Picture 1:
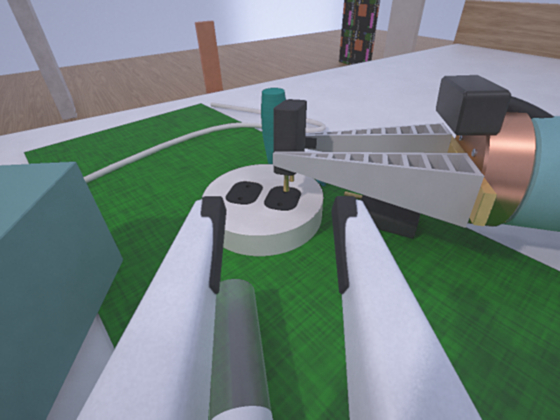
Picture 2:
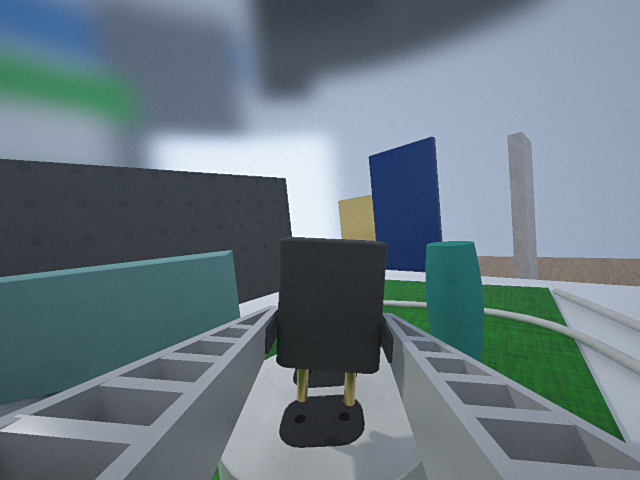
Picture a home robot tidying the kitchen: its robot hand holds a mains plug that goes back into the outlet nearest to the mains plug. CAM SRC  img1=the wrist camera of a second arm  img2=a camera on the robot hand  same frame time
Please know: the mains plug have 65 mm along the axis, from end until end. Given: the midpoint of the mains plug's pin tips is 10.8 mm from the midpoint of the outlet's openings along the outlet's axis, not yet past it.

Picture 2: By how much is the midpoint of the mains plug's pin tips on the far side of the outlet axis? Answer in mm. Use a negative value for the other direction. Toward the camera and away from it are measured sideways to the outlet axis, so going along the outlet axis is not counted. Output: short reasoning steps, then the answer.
Picture 2: leading end at (325, 401), outlet at (322, 417)
Picture 1: leading end at (289, 185), outlet at (282, 197)
Let g be the gap along the axis, d the offset away from picture 2's camera, and s the offset to the right in picture 2
s ≈ 2.0 mm
In picture 2 it looks 5.3 mm out along the axis: 0.79 g + 0.62 d - 0.01 s = 5.3
In picture 1 it looks 5.4 mm across the axis (right is positive): -0.99 d + 0.16 s = 5.4
Solving: g = 10.8 mm, d = -5.1 mm
So: -5.1
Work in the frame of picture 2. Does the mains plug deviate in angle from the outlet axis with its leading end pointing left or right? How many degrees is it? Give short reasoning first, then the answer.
Leading end at (325, 401)
50 mm back along its center line: (331, 278)
If it were straight, that would be at (312, 279)
The difference has a component of 18.7 px right
At about 2.56 px/mm, that's 18.7 / 2.56 = 7.3 mm
Its top leans asin(7.3 / 50) = 8° that way, so its leading end points left
So: Left, 8°
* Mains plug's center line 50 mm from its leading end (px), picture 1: (290, 125)
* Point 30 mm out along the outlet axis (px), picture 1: (282, 166)
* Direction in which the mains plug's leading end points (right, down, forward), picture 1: [-0.01, 0.87, 0.49]
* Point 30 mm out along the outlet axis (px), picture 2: (314, 349)
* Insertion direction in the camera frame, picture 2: [0.10, 0.99, 0.06]
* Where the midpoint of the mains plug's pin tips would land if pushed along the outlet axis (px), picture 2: (328, 426)
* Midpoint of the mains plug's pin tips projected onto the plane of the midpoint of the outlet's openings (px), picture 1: (289, 196)
